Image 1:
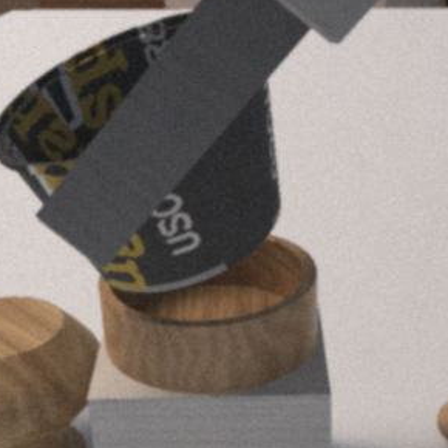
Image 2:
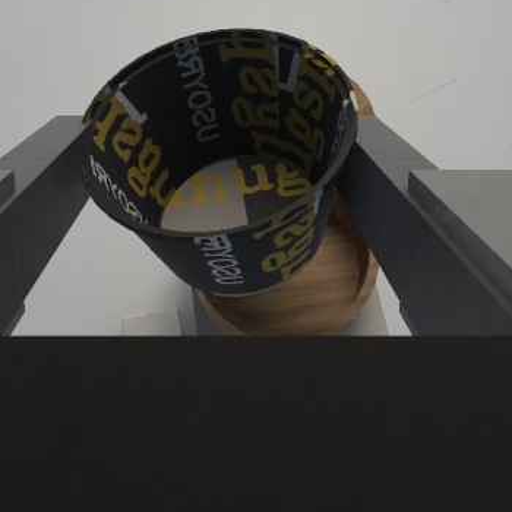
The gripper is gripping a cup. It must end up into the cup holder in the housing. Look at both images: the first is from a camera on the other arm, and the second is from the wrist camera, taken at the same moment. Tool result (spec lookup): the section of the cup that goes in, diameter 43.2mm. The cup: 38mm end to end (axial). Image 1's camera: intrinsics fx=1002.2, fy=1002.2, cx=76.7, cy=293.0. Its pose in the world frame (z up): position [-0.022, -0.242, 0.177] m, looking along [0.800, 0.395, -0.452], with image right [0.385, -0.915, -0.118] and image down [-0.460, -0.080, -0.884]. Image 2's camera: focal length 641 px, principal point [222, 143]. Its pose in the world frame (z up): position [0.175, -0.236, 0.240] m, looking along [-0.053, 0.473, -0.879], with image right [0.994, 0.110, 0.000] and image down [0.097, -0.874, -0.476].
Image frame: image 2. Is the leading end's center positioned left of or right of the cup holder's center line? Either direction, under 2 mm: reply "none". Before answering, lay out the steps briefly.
Leading end at [240, 220], cup holder at [285, 246]
Gap along the axis ≈ 17.1 mm
Pushed straight in, it lands at [238, 243]
Its miss has a component of 46.1 px left
Scale that way ≈ 3.6 px/mm
Offset = 46.1 / 3.6 = 12.8 mm
So: Left
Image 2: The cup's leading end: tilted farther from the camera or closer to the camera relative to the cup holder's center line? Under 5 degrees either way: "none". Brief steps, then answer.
Leading end at [240, 220]
30 mm back along its center line: [219, 142]
If it were straight, that would be at [243, 169]
The difference has a component of 25.1 px farther from the camera
At about 4.08 px/mm, that's 25.1 / 4.08 = 6.2 mm
Its tail end leans asin(6.2 / 30) = 12° that way, so its leading end points closer to the camera
So: Closer
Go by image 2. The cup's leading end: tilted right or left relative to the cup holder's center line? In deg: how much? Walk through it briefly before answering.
Leading end at [240, 220]
30 mm back along its center line: [219, 142]
If it were straight, that would be at [243, 169]
The difference has a component of 29.6 px left
At about 4.57 px/mm, that's 29.6 / 4.57 = 6.5 mm
Its tail end leans asin(6.5 / 30) = 13° that way, so its leading end points right
So: Right, 13 degrees
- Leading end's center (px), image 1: [186, 230]
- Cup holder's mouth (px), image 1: [205, 273]
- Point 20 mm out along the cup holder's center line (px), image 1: [200, 196]
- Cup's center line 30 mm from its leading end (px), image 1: [137, 115]
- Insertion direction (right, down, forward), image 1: [0.12, 0.88, 0.45]
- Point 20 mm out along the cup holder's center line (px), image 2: [291, 220]
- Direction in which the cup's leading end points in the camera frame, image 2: [0.18, 0.67, 0.72]
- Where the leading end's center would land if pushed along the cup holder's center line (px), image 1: [191, 298]
